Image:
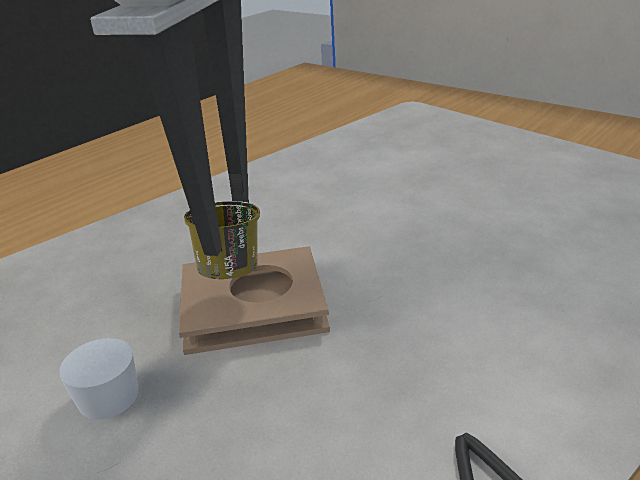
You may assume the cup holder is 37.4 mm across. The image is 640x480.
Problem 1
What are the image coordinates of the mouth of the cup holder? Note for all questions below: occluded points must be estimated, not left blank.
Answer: [261, 282]
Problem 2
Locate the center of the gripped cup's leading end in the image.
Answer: [227, 265]
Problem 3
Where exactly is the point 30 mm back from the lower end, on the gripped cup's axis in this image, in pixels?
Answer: [222, 214]
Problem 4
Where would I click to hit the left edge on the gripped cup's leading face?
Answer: [196, 268]
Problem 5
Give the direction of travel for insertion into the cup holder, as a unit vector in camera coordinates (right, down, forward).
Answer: [0.06, 0.85, 0.52]
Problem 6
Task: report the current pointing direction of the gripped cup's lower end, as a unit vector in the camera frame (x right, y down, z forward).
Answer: [0.02, 0.92, 0.40]
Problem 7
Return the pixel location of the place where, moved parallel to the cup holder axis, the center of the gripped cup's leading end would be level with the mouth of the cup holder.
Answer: [232, 297]
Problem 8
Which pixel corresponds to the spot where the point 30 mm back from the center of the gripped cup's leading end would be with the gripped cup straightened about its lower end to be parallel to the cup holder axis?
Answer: [219, 217]
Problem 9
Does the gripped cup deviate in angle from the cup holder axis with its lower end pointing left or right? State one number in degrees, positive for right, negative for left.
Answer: -4
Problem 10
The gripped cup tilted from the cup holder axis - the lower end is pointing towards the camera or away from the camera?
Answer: towards
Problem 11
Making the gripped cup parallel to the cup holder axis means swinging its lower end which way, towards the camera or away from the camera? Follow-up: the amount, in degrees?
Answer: away, 7 deg
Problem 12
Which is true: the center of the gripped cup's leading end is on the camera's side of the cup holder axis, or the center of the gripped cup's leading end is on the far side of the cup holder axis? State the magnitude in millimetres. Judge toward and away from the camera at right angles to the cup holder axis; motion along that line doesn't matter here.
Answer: camera's side, 10 mm
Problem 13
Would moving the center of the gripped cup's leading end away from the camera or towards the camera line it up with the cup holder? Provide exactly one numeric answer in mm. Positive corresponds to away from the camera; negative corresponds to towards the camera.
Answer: +10
